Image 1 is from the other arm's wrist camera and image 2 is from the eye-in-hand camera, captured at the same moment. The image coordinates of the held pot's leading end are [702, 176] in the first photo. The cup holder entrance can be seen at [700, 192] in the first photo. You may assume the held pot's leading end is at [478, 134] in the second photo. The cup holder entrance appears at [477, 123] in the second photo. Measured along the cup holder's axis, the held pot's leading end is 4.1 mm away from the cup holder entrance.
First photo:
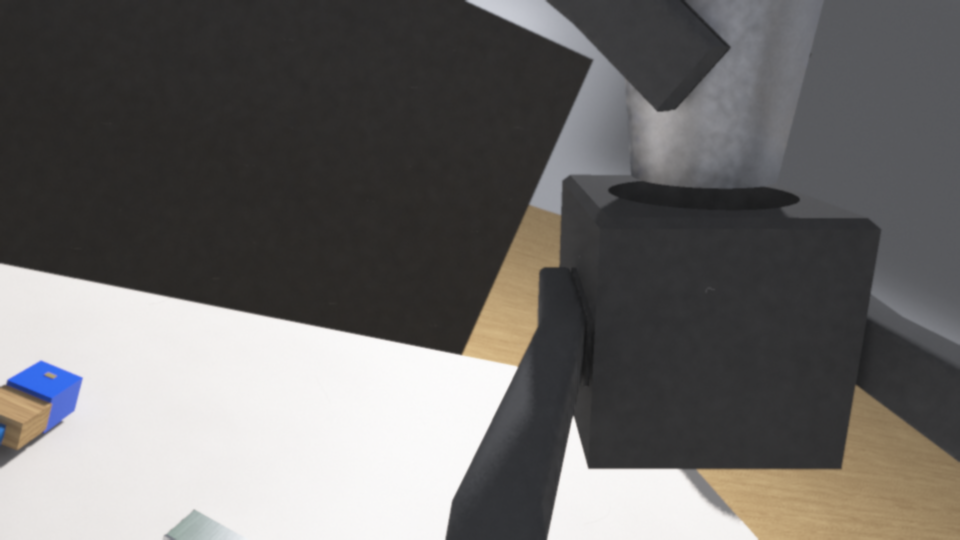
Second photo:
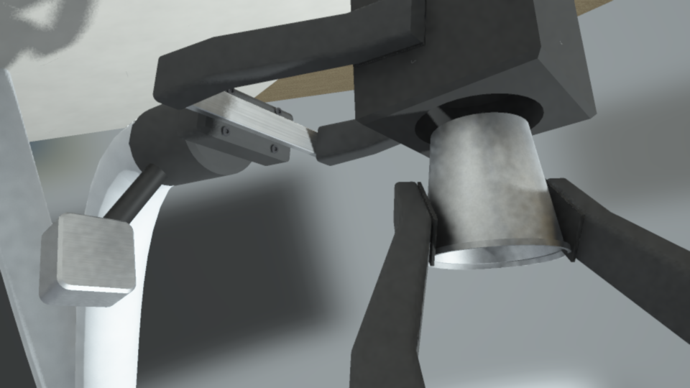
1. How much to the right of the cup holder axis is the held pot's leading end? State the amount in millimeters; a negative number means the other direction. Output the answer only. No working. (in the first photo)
0.1
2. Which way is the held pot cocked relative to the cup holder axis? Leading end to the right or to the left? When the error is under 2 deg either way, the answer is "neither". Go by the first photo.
neither
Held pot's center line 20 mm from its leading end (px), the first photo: [709, 95]
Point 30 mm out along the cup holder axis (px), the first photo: [711, 70]
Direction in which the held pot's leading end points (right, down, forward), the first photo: [0.00, 0.96, 0.28]
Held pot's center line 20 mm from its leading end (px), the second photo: [484, 185]
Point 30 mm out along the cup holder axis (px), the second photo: [486, 201]
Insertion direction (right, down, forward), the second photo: [-0.03, -0.95, 0.30]
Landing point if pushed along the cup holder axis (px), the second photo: [477, 124]
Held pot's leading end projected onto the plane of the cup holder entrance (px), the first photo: [700, 192]
